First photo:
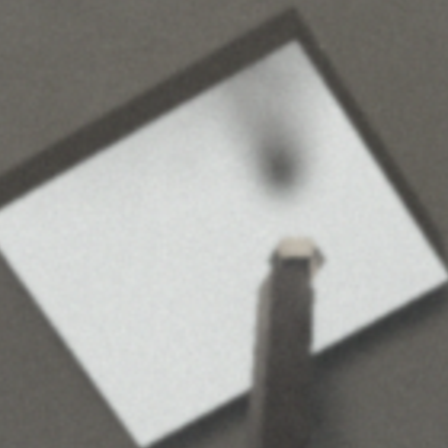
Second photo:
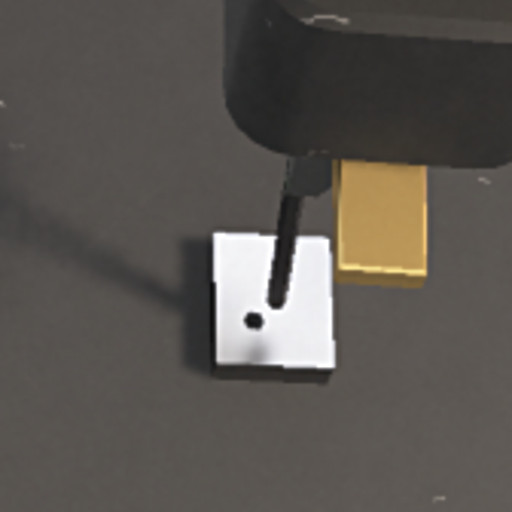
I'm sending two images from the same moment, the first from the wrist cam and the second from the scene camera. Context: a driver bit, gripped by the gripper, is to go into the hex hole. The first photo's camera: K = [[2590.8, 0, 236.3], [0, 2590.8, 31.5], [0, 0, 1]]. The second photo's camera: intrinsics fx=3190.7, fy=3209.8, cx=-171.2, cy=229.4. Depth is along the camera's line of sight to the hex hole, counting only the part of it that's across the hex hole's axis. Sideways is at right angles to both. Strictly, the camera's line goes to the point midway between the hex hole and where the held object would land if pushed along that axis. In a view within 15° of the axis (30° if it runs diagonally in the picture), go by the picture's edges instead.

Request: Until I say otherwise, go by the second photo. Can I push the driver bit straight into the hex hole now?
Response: Not yet. Swing the driver bit's rear end 5.2° right and 4.0° to the near side, pivoting on its tip. Move the driver bit 3.0 mm left. Then guide it straight in.
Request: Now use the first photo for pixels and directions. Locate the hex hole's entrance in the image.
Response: (296, 260)
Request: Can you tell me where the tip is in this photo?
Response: (286, 286)
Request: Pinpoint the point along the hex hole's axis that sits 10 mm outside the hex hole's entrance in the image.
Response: (299, 316)
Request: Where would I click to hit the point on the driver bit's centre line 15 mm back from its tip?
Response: (280, 398)
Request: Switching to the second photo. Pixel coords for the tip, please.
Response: (276, 301)
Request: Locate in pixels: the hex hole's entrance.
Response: (254, 321)
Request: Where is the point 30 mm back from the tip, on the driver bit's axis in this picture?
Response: (288, 222)
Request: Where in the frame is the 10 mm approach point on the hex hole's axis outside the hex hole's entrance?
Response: (261, 300)
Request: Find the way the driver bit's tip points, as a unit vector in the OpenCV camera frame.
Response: [0.04, 0.53, 0.84]
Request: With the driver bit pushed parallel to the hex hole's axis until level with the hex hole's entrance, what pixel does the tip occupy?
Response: (268, 324)
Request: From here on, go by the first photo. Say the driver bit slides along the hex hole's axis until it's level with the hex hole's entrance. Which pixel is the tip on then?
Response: (284, 228)
